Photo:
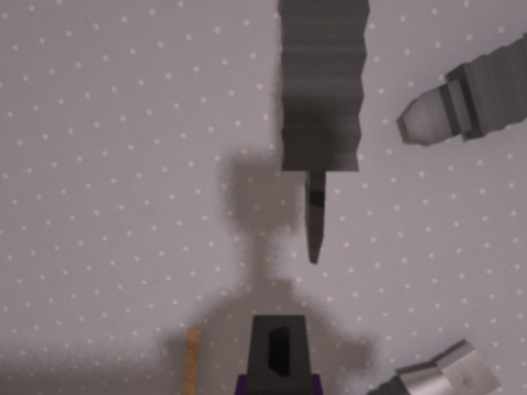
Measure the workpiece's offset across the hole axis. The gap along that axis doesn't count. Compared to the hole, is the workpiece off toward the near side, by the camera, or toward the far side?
Toward the far side, 6.1 mm.
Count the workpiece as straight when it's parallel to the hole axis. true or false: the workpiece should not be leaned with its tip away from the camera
false
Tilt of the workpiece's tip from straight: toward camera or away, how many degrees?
Toward, 4°
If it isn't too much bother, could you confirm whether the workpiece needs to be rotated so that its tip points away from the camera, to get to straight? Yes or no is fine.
Yes
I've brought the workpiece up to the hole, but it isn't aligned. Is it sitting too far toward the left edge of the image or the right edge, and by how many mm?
The right edge, 8.4 mm
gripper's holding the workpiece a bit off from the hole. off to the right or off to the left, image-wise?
to the right
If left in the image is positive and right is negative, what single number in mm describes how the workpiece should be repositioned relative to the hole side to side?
+8.4 mm
